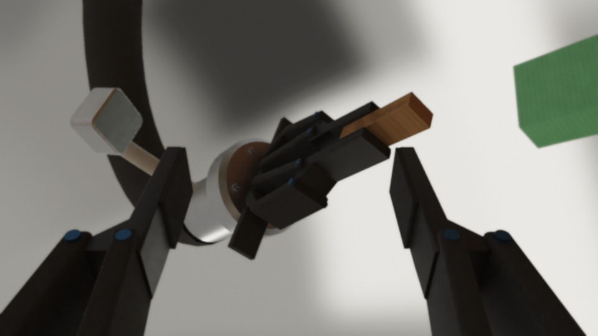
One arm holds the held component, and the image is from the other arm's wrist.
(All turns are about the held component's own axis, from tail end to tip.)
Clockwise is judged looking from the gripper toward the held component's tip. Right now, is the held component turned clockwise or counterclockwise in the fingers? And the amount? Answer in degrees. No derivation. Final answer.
Counterclockwise, 4 degrees
